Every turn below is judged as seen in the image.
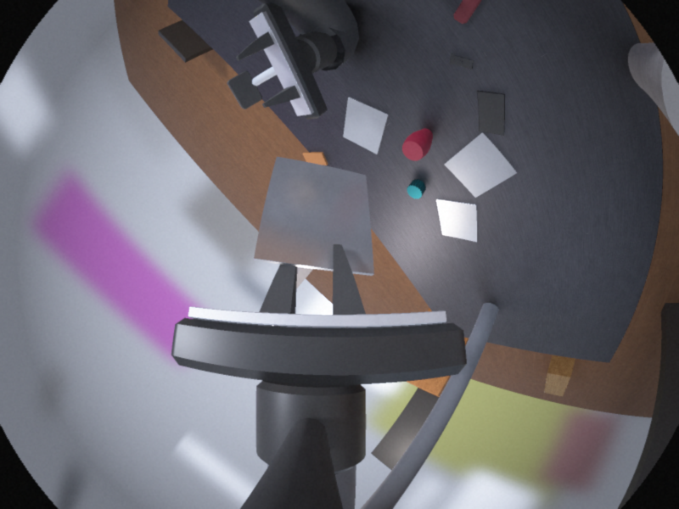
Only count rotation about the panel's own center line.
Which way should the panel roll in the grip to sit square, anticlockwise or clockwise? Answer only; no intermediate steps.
Anticlockwise
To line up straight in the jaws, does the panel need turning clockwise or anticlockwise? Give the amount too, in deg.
Anticlockwise, 17°
